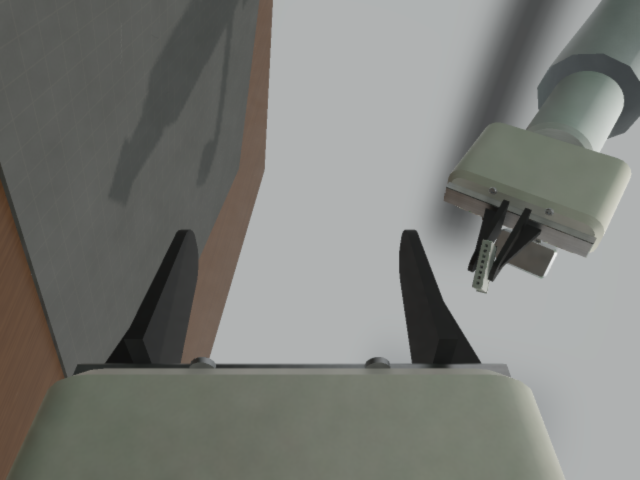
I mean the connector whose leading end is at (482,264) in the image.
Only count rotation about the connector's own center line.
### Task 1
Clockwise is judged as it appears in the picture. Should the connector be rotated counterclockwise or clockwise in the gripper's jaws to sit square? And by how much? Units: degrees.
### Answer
13° clockwise
